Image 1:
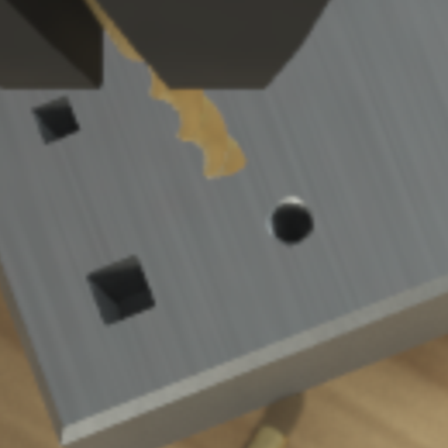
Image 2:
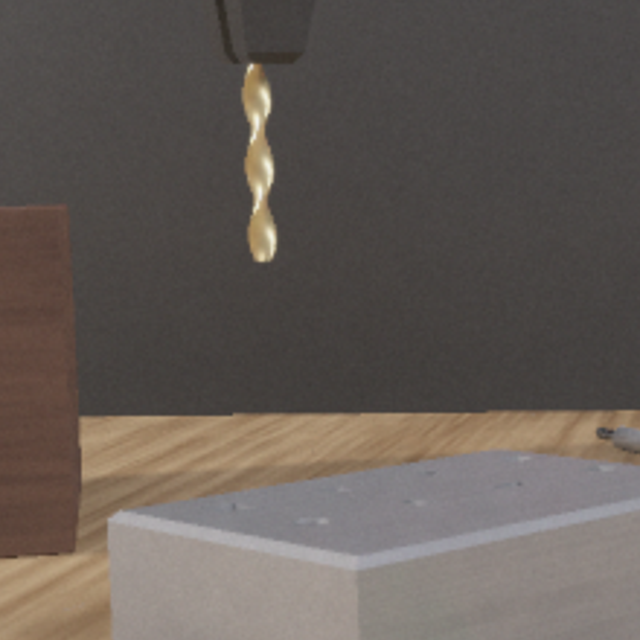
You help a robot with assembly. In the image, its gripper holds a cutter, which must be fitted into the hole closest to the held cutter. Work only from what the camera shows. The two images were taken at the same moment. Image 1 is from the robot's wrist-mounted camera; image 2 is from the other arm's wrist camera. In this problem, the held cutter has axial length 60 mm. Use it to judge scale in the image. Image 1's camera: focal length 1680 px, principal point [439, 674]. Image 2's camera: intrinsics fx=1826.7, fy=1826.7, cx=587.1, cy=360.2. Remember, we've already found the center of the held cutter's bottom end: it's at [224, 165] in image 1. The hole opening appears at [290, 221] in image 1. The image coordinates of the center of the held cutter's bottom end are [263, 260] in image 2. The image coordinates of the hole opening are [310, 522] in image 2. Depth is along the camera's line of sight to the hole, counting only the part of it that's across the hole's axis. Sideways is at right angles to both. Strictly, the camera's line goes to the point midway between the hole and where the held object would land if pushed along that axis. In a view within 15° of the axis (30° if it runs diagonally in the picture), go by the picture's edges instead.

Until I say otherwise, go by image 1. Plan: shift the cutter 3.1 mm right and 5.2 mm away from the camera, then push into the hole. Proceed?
Yes. It's already straight, so go ahead.
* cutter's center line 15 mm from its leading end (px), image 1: [191, 113]
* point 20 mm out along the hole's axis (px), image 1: [263, 172]
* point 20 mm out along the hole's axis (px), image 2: [305, 398]
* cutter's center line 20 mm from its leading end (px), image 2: [258, 132]
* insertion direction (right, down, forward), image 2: [0.02, 1.00, 0.09]
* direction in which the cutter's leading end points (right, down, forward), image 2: [0.02, 1.00, 0.09]
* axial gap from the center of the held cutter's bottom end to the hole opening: 42.3 mm
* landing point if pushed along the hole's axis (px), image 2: [274, 525]
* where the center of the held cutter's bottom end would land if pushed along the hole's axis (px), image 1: [290, 271]
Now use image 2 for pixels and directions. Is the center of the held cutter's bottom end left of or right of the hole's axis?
left
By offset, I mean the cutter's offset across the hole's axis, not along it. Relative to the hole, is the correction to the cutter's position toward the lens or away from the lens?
Away from the lens
